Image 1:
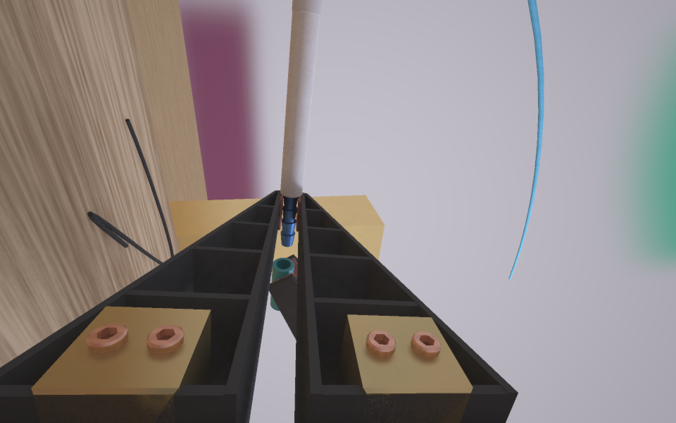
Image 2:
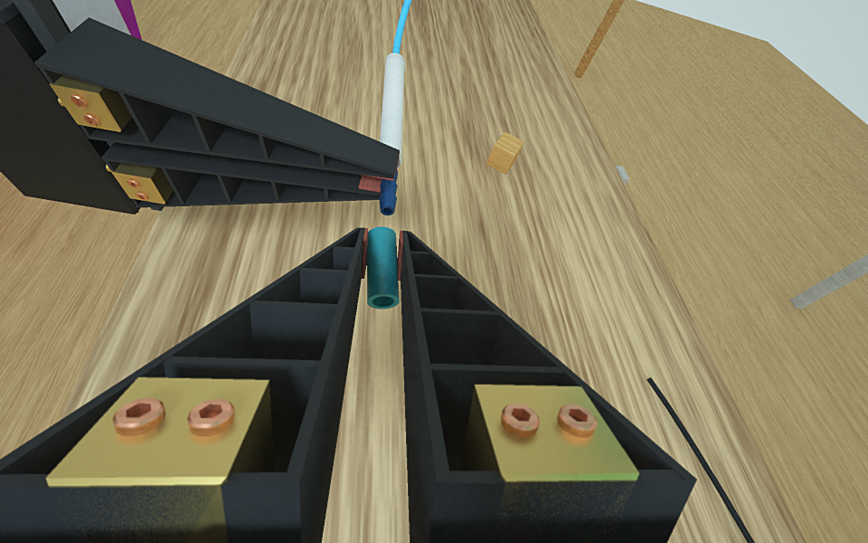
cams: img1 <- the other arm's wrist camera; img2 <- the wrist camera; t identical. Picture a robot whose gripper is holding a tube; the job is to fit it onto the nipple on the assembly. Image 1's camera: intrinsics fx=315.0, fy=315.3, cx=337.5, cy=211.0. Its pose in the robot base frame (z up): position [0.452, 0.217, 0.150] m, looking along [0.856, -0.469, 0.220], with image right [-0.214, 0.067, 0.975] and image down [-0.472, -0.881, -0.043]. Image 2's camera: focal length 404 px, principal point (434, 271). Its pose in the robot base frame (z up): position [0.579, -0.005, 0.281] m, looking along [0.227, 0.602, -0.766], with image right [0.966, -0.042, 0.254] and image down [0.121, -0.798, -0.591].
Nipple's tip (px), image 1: (287, 243)
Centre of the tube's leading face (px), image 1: (283, 264)
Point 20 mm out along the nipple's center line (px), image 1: (284, 273)
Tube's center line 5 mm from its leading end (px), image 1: (282, 271)
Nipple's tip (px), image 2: (387, 211)
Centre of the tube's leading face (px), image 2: (381, 235)
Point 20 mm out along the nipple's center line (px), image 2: (385, 249)
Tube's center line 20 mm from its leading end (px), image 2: (382, 276)
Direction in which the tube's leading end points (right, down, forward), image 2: [-0.09, -0.84, 0.53]
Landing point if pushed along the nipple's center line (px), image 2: (382, 212)
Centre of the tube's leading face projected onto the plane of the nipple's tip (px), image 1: (285, 245)
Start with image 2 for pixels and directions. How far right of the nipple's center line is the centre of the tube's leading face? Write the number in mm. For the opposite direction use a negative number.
-1.8
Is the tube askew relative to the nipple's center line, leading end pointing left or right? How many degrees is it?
Left, 4°
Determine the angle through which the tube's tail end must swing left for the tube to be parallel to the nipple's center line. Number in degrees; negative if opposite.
4
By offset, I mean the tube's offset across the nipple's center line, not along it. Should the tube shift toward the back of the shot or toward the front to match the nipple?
Toward the front
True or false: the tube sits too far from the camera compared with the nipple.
True
